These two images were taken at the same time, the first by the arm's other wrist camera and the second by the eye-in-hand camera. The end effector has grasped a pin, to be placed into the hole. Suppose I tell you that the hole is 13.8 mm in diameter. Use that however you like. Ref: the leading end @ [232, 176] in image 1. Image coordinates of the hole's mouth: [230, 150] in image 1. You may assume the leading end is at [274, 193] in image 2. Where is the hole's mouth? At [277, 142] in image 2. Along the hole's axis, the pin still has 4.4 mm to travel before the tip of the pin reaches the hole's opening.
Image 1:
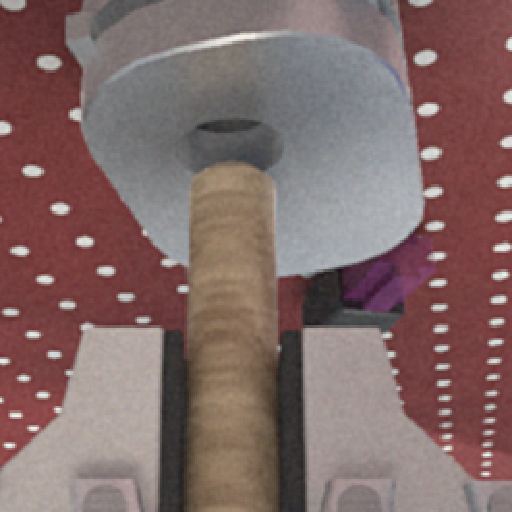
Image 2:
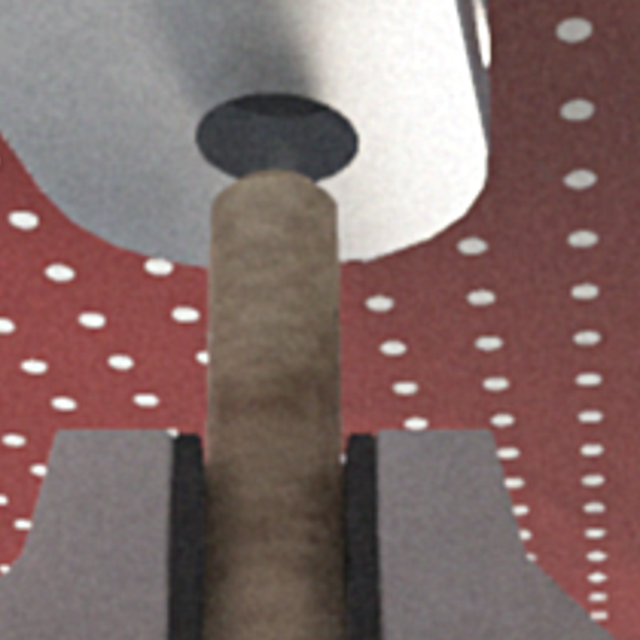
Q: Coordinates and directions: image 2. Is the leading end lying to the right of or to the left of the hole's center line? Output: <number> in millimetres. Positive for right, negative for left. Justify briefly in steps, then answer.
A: Leading end at [274, 193], hole at [277, 142]
Gap along the axis ≈ 4.4 mm
Pushed straight in, it lands at [276, 148]
Its miss has a component of 0.5 px left
Scale that way ≈ 11.94 px/mm
Offset = 0.5 / 11.94 = 0.0 mm
So: 0.0
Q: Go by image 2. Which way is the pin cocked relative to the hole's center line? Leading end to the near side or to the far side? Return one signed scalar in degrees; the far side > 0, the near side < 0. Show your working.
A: If it were straight, the pin would be seen about 58° from end-on
It's seen about 58° from end-on
Its back end leans 58 - 58 = 0°
So: 0
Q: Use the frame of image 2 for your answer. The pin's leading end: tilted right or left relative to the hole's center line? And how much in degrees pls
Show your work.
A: Leading end at [274, 193]
30 mm back along its center line: [274, 535]
If it were straight, that would be at [256, 535]
The difference has a component of 17.8 px right
At about 13.17 px/mm, that's 17.8 / 13.17 = 1.4 mm
Its back end leans asin(1.4 / 30) = 3° that way, so its leading end points left
So: 3° left
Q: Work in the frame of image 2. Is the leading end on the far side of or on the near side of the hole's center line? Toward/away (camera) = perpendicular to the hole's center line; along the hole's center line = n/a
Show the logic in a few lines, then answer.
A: Image 2: leading end at [274, 193], hole at [277, 142]
Image 1: leading end at [232, 176], hole at [230, 150]
Let g be the gap along the axis, d the offset away from image 2's camera, and s the offset to the right in image 2
s ≈ 0.0 mm
In image 2 it looks 4.2 mm out along the axis: 0.83 g + 0.56 d = 4.2
In image 1 it looks 3.2 mm out along the axis: 0.84 g - 0.54 d - 0.03 s = 3.2
Solving: g = 4.4 mm, d = 0.9 mm
So: Far side
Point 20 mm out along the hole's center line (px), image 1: [237, 294]
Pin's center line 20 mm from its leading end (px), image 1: [232, 325]
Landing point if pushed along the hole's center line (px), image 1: [230, 146]
